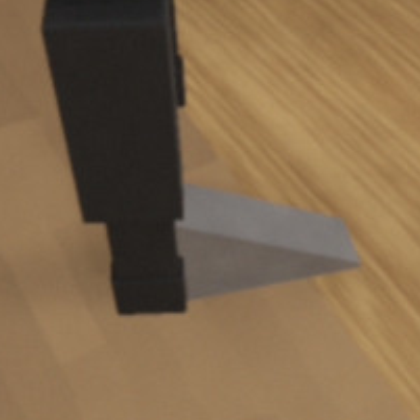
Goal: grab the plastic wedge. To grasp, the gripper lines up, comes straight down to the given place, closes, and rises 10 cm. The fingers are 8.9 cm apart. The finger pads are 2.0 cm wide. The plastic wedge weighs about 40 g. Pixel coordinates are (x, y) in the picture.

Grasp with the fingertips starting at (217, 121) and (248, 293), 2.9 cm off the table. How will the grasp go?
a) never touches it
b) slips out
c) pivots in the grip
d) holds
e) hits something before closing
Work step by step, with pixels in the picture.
Way in: clear.
The fingers overlap it by 0.8 cm from their tips.
Width at the pads: 2.3 cm
Once gripped, the pads press on it head-on.
Weight: about 40 g
Center of mass: (234, 241), 0.4 cm horizontally from the middle of where it's gripped
The pads can hold that.
Answer: d
